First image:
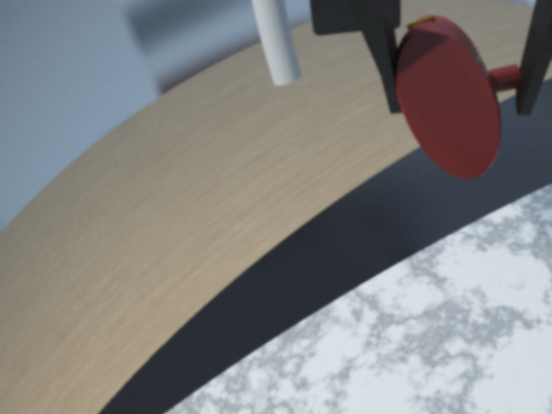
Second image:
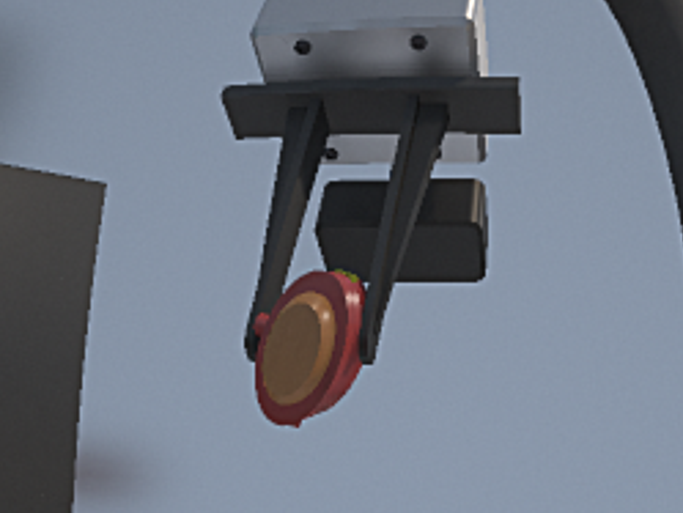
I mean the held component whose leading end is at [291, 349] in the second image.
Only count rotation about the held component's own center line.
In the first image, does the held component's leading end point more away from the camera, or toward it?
Away

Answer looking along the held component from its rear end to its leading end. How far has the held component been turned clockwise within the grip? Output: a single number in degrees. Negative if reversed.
-18

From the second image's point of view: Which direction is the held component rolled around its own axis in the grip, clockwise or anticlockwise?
Clockwise
